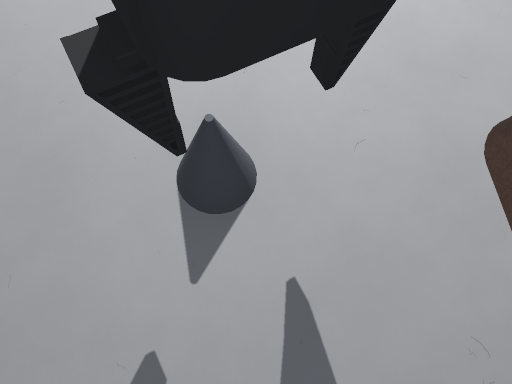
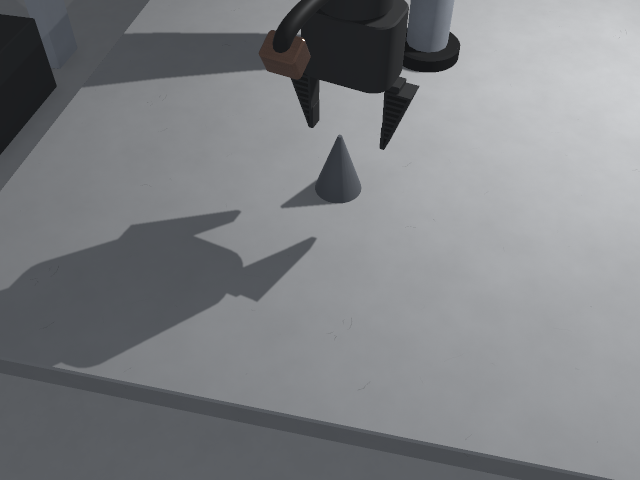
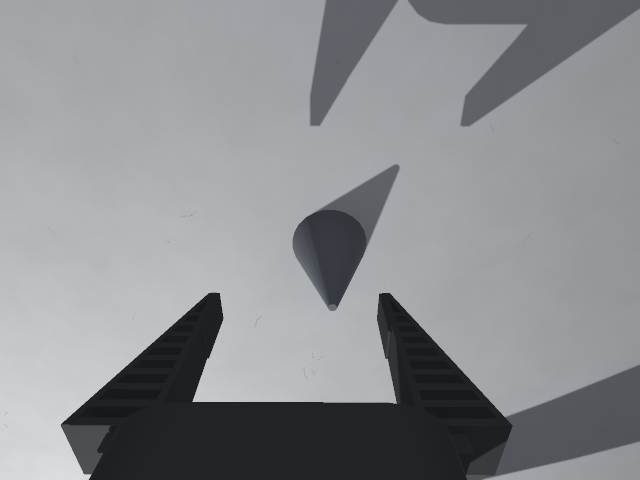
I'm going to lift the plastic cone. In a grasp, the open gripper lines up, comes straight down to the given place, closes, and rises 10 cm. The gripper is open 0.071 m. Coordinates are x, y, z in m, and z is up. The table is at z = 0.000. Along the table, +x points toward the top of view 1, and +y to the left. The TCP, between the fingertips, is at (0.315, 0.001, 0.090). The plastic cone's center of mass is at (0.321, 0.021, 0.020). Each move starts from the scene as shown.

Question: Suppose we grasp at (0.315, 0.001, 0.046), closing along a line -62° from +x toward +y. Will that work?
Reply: No.

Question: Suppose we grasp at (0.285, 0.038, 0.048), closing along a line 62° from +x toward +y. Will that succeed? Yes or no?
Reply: No

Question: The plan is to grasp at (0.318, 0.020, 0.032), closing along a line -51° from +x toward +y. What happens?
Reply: It's held firmly, and lifts cleanly.

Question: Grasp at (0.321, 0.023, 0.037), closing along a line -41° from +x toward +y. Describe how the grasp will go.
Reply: It's held firmly, and lifts cleanly.

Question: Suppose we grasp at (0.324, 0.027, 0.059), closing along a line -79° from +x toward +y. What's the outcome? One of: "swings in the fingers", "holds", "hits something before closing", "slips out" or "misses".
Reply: holds

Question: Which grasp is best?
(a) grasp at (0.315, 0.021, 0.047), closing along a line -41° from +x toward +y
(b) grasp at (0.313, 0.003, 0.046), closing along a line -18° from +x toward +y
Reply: (a)
